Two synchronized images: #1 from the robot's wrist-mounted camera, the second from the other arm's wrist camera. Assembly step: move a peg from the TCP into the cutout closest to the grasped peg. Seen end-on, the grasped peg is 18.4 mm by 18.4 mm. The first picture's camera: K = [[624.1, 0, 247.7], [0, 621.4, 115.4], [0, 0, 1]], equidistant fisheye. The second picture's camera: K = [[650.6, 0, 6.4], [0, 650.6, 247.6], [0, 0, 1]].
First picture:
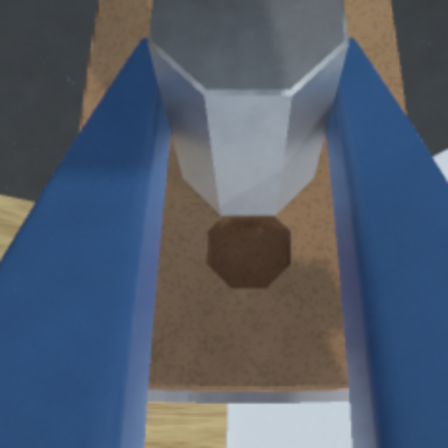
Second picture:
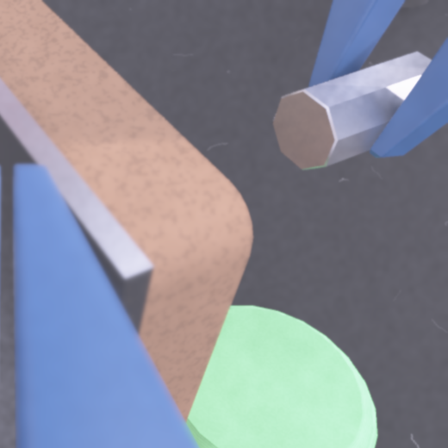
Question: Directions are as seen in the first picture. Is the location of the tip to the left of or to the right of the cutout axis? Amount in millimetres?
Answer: 0.0 mm
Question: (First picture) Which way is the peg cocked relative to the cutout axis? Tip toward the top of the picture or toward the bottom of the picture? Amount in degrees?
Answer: 0°
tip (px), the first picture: (248, 154)
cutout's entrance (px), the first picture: (249, 247)
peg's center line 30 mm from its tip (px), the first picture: (248, 38)
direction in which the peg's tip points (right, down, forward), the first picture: [0.00, 0.45, 0.89]
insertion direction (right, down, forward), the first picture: [0.00, 0.45, 0.89]
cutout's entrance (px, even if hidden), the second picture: (105, 201)
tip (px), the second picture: (302, 131)
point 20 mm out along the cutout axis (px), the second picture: (183, 173)
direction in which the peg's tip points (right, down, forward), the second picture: [-0.91, 0.33, -0.26]
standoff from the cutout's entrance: 53.2 mm
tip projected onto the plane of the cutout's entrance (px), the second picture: (105, 202)
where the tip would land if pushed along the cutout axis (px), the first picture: (249, 247)
